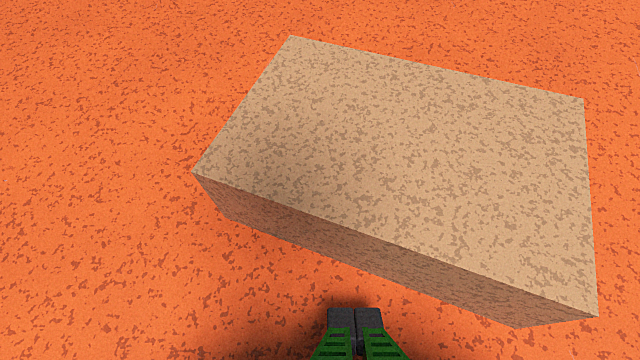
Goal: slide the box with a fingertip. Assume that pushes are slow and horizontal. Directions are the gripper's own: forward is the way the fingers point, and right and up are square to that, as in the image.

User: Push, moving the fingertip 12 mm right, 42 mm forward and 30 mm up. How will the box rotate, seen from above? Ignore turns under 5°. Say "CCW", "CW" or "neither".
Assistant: neither

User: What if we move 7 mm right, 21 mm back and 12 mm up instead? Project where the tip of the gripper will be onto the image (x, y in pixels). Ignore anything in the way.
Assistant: (380, 340)
